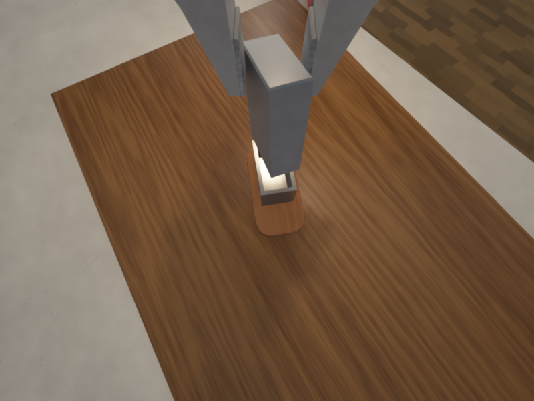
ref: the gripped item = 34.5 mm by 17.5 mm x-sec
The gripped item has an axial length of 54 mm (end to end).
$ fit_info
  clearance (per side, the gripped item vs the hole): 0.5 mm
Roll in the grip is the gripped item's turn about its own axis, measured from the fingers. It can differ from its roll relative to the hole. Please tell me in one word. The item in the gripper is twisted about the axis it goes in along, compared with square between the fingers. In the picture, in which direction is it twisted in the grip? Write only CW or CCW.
CCW

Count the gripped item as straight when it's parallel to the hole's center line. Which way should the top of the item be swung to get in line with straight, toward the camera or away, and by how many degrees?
Toward the camera, 11°

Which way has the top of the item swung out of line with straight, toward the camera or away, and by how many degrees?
Away from the camera, 11°

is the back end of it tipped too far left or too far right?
left

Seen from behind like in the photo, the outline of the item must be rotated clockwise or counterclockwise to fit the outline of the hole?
clockwise

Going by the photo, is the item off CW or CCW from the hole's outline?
It's off 11° CCW.
